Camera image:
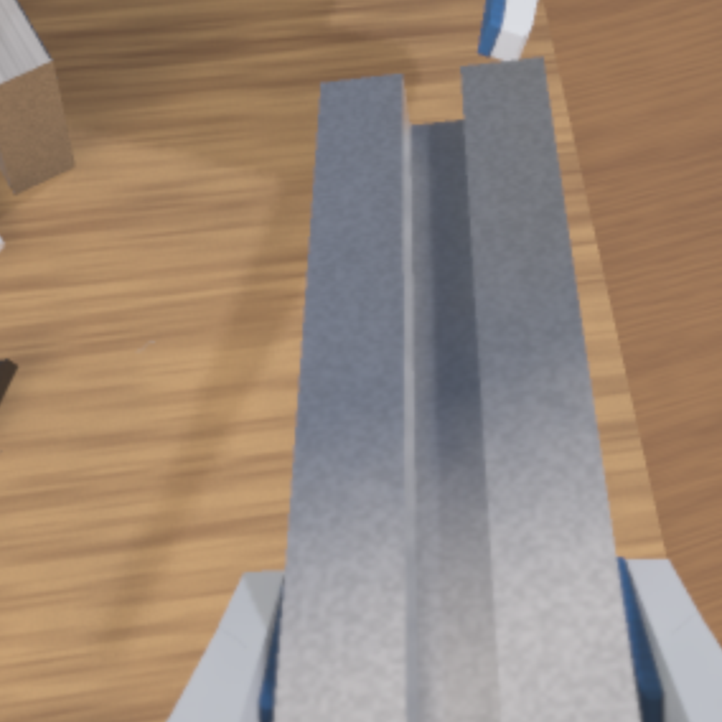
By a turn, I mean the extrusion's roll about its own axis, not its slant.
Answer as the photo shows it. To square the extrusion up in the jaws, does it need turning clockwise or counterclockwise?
clockwise
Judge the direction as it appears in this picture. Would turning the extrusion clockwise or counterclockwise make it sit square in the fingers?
clockwise
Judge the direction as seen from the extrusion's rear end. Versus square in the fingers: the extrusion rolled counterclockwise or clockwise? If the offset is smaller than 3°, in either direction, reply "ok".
counterclockwise
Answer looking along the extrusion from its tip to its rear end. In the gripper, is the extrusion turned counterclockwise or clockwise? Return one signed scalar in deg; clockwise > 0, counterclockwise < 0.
5
